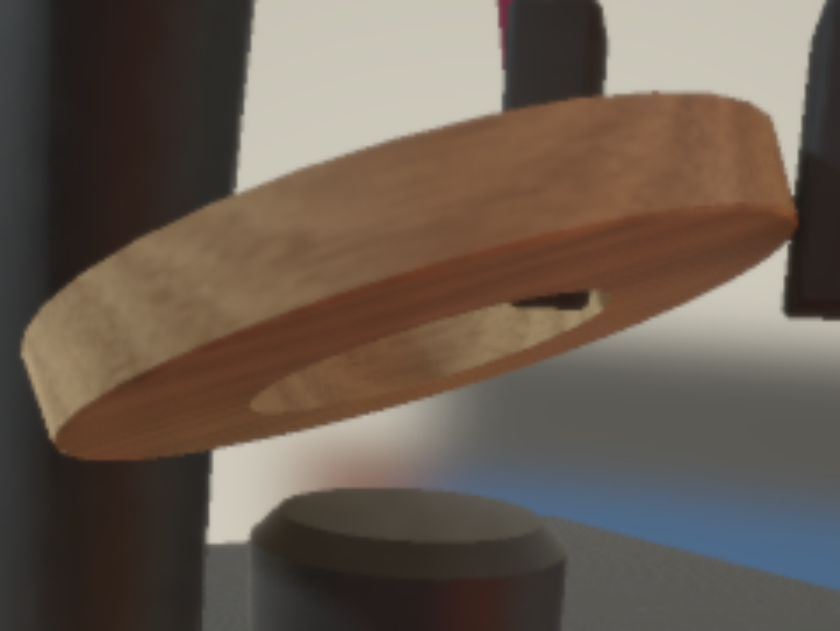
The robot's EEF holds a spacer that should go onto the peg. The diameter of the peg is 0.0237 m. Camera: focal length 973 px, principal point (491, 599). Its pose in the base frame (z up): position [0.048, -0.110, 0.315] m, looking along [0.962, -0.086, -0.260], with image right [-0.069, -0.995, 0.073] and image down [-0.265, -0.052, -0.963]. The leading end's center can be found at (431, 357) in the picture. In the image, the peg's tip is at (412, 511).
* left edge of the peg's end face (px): (279, 503)
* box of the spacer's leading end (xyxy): [55, 209, 799, 461]
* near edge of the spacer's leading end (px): (402, 279)
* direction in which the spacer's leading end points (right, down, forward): [0.29, 0.95, 0.11]
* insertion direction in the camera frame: [-0.07, 0.96, 0.28]
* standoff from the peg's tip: 11.2 mm
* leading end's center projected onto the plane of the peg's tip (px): (424, 503)
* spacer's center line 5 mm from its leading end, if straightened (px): (435, 287)
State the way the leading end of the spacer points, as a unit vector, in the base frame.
[-0.17, -0.34, -0.92]
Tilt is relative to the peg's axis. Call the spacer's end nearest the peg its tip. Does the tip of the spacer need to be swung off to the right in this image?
No.
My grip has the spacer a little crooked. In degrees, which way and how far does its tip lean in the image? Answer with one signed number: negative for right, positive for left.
-20°
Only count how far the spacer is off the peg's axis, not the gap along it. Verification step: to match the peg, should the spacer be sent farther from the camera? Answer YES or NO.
NO
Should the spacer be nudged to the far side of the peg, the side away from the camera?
No
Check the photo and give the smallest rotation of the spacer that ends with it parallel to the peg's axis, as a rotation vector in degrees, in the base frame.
[20, -11, 0]
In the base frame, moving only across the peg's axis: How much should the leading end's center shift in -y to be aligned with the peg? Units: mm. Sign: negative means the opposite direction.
-0.9
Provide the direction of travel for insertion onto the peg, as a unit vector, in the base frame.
[0.02, 0.00, -1.00]
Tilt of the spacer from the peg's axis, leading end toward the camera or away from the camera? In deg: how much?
toward, 11°
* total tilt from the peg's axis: 23°
